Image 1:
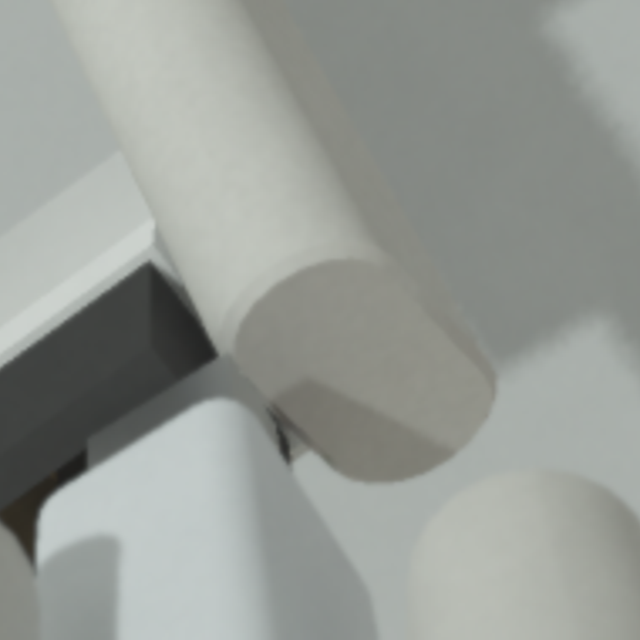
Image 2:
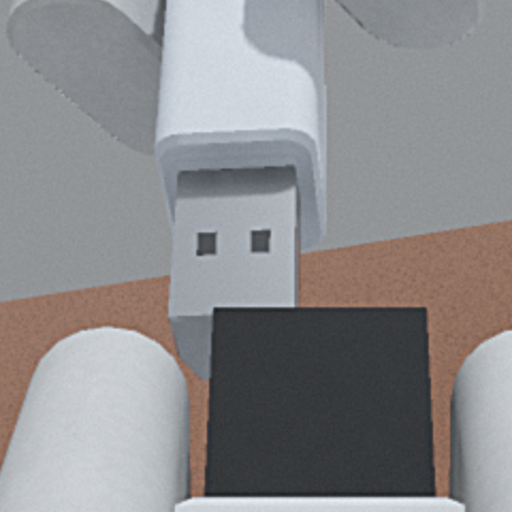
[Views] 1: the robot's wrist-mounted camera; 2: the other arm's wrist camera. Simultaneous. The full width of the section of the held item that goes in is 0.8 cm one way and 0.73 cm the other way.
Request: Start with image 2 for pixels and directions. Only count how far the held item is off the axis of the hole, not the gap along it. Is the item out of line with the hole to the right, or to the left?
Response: left

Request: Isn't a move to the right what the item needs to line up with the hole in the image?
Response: Yes

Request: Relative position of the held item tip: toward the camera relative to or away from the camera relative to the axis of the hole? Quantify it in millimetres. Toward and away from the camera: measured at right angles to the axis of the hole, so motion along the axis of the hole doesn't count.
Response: Toward, 1 mm

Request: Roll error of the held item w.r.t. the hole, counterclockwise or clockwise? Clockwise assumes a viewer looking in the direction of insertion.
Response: Clockwise

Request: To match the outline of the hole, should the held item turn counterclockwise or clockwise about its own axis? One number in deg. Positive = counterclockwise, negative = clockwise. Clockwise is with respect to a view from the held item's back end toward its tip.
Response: 4
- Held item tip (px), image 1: (197, 453)
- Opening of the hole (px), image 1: (117, 523)
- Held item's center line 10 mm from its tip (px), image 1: (204, 541)
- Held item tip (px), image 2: (236, 349)
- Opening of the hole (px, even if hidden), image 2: (319, 361)
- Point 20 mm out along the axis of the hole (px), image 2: (319, 117)
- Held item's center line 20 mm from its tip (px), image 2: (245, 109)
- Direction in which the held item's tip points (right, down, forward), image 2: [0.00, 0.68, -0.74]
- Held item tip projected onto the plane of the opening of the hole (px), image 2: (236, 356)
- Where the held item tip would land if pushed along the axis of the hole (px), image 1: (197, 449)

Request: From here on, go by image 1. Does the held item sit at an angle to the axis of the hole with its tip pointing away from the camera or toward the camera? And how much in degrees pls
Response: Toward, 1°

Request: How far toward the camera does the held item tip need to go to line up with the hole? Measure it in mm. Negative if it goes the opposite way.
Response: -4

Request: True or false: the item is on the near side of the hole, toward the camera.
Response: True
